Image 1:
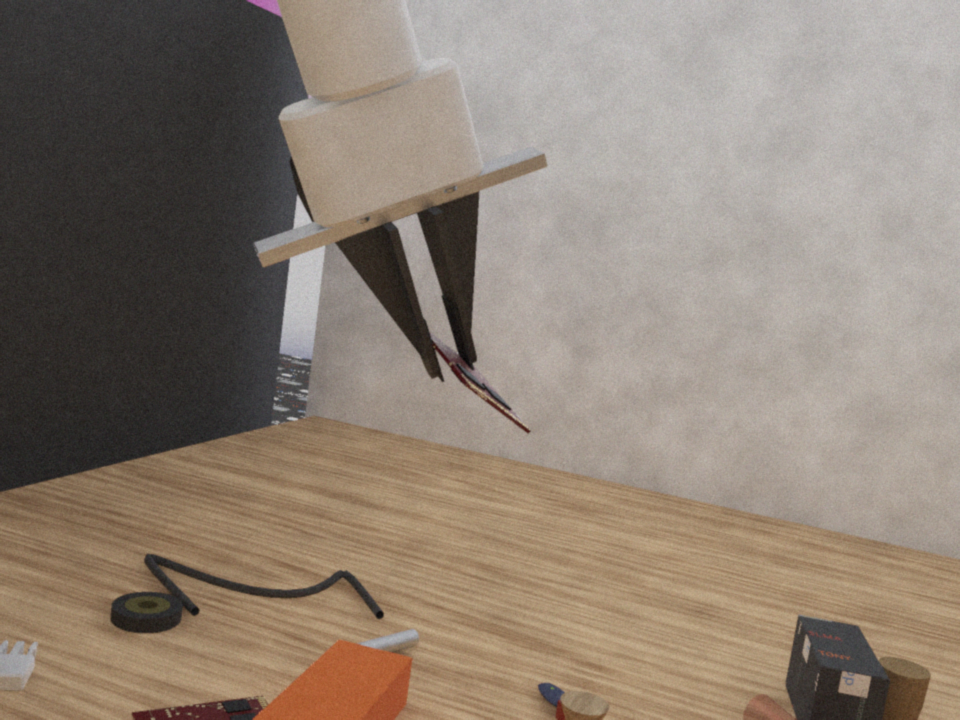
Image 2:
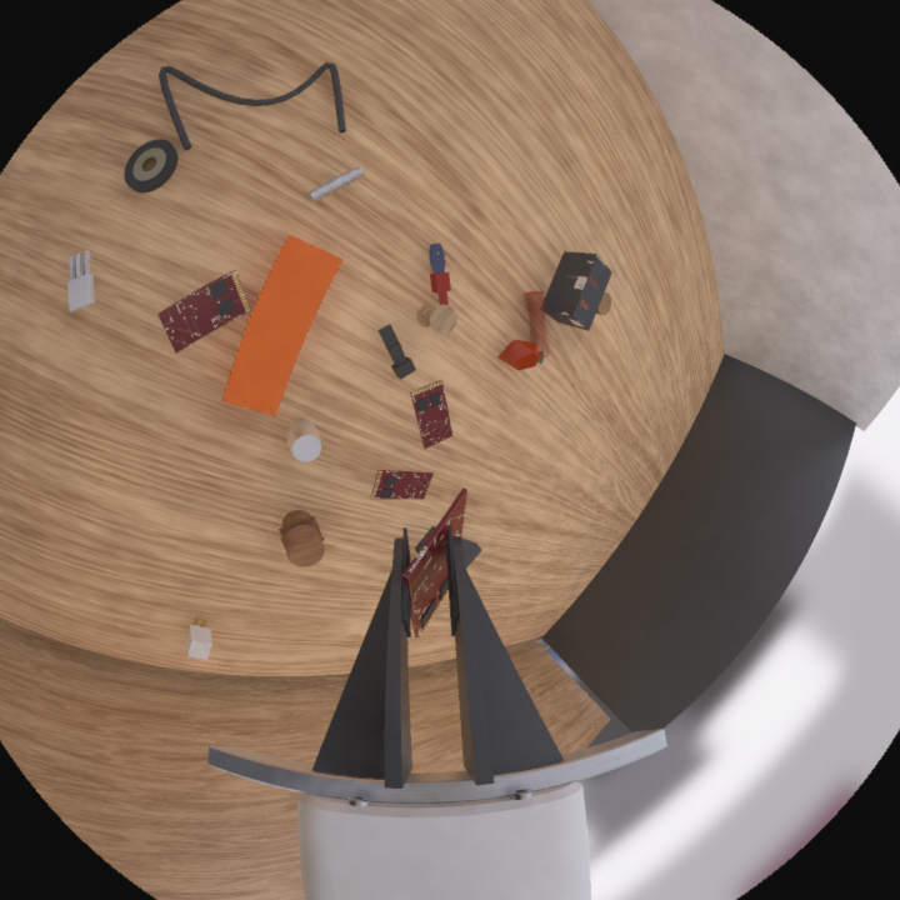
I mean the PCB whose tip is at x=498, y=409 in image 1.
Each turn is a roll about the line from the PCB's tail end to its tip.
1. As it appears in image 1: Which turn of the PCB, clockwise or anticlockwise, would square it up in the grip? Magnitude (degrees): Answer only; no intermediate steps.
Clockwise, 32 degrees

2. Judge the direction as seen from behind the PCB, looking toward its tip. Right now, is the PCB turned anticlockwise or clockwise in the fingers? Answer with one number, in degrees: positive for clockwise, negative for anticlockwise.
+32

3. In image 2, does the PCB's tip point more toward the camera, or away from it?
Away
